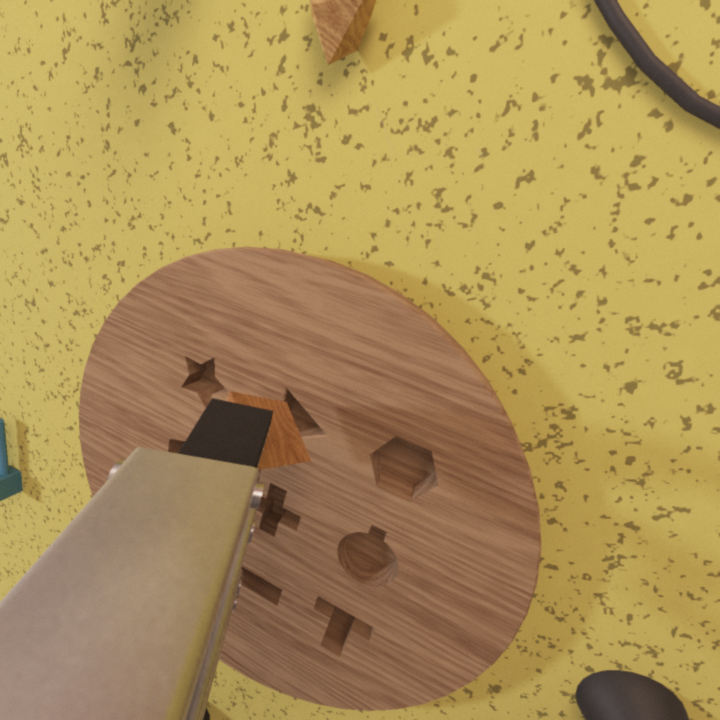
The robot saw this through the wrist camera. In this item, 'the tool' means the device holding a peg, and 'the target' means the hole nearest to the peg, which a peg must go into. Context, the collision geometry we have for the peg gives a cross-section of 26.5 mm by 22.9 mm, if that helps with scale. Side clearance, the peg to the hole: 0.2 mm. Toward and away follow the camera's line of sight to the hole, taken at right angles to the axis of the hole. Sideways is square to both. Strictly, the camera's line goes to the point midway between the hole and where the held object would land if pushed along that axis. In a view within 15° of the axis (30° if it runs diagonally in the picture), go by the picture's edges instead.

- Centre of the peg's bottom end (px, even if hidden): [284, 439]
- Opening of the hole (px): [295, 421]
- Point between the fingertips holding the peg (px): [238, 443]
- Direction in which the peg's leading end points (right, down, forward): [0.31, 0.25, 0.92]
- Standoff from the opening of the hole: 15.2 mm
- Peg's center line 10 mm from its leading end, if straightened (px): [271, 452]
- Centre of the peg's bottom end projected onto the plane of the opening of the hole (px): [301, 424]

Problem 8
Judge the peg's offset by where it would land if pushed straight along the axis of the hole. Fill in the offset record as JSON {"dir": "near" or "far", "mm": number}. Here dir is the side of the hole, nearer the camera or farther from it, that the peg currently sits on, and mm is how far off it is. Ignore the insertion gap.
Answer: {"dir": "near", "mm": 1.9}

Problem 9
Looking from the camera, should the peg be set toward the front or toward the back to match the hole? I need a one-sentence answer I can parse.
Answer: It should be set toward the back.

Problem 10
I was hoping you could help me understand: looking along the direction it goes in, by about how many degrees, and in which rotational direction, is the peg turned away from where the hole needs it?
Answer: 6° clockwise

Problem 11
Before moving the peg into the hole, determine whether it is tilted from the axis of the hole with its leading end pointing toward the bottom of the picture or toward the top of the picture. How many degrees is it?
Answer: Down, 21°
